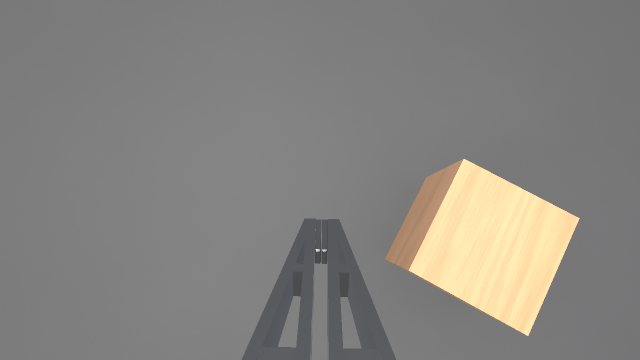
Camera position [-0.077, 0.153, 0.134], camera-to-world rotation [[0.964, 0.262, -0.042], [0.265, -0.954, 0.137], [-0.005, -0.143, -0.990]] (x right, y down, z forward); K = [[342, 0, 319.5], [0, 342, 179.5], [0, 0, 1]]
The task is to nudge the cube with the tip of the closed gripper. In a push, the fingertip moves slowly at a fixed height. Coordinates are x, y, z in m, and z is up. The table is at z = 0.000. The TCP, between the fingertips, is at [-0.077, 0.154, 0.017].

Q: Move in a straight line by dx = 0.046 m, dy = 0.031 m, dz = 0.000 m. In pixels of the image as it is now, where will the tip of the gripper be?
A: [473, 174]

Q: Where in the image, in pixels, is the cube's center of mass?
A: [467, 241]

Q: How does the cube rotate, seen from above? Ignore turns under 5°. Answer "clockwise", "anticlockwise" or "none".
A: clockwise
